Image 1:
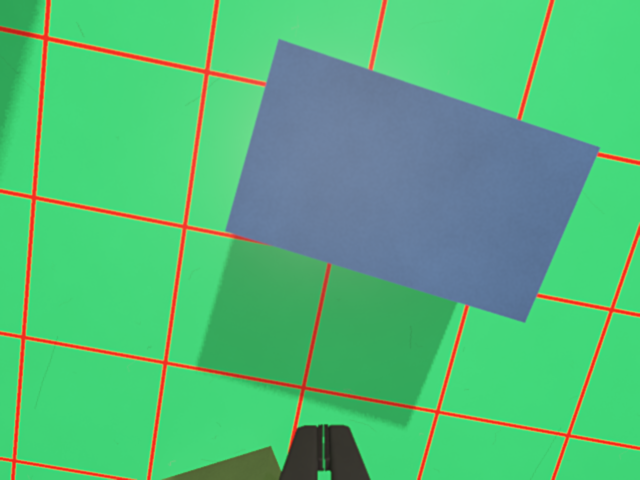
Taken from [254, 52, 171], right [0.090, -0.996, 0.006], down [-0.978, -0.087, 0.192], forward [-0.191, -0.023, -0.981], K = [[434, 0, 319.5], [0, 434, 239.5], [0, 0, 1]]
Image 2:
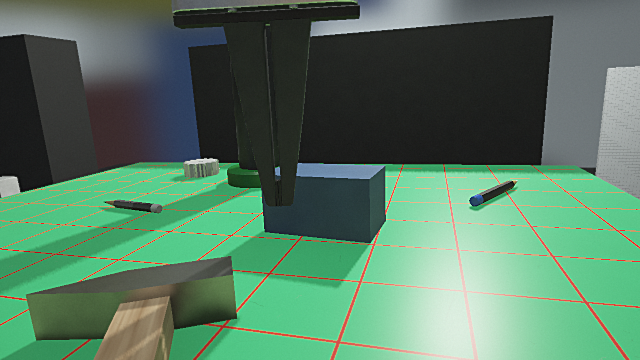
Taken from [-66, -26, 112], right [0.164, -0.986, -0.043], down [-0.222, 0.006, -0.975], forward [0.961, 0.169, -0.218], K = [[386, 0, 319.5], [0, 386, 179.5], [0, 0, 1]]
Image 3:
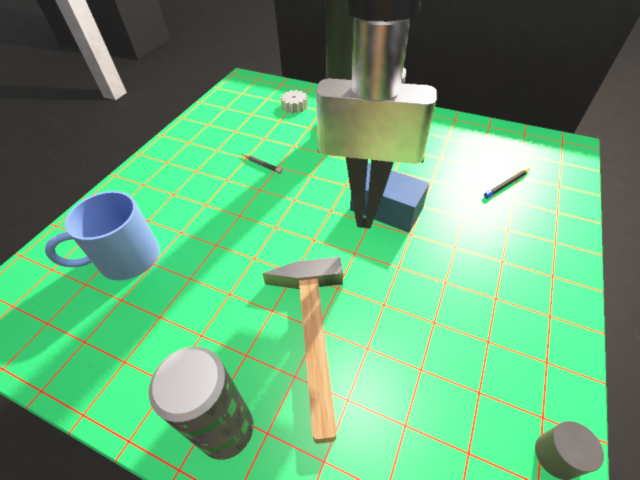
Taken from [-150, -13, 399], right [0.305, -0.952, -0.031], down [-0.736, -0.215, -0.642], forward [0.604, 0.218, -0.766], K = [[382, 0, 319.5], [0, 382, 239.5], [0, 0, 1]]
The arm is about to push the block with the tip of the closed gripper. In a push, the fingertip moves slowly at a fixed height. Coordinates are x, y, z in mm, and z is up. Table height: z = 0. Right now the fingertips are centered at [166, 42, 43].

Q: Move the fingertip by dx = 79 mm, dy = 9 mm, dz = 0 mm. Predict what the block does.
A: It slides, and turns clockwise by about 25° (seen from above).

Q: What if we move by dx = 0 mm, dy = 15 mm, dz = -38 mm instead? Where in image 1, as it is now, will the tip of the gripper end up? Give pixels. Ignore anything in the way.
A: [286, 369]

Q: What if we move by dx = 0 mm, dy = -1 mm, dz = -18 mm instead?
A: [325, 398]
